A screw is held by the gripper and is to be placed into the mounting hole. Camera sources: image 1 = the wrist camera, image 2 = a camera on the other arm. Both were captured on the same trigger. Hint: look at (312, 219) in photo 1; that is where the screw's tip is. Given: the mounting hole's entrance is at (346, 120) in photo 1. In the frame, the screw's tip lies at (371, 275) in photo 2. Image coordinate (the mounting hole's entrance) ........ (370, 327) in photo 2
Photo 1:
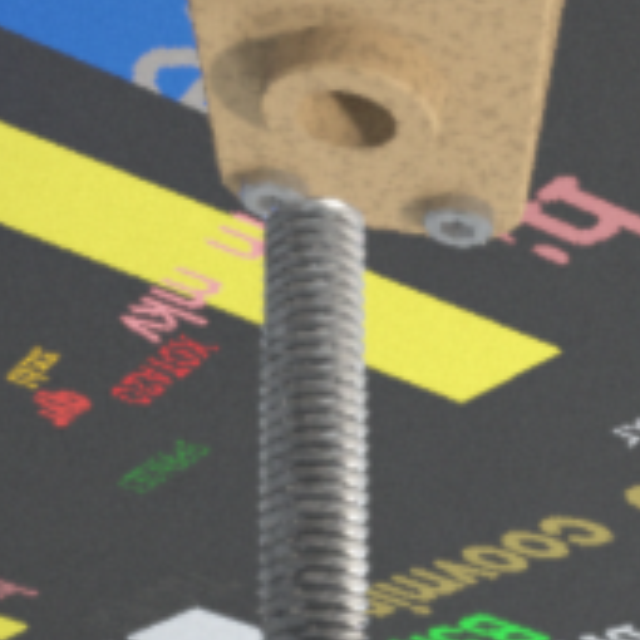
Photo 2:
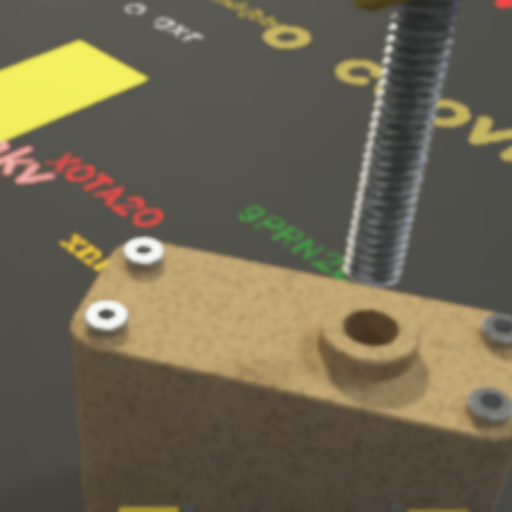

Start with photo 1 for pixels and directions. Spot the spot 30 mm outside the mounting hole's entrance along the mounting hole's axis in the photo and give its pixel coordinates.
(268, 465)
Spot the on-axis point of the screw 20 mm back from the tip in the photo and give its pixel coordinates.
(313, 460)
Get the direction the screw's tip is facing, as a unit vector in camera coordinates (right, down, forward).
[0.03, -0.95, 0.32]
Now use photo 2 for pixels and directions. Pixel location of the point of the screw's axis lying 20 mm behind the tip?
(400, 135)
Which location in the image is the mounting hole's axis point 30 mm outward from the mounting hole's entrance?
(406, 146)
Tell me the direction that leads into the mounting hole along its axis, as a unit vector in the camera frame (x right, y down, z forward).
[-0.03, 0.70, 0.72]
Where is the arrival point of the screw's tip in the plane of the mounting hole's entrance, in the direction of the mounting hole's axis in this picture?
(361, 328)
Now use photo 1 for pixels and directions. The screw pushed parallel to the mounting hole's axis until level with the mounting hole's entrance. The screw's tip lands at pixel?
(337, 110)
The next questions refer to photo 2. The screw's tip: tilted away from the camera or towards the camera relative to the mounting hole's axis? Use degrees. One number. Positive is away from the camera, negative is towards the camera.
-11
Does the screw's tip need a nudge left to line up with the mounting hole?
no
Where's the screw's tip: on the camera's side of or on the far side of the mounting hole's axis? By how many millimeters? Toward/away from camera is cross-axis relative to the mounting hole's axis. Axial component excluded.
0.6 mm to the camera's side
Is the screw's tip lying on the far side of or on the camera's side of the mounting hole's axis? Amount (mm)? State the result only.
0.6 mm to the camera's side
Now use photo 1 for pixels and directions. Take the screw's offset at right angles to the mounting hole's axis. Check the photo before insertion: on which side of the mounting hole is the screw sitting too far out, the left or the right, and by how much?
The left, 0.8 mm
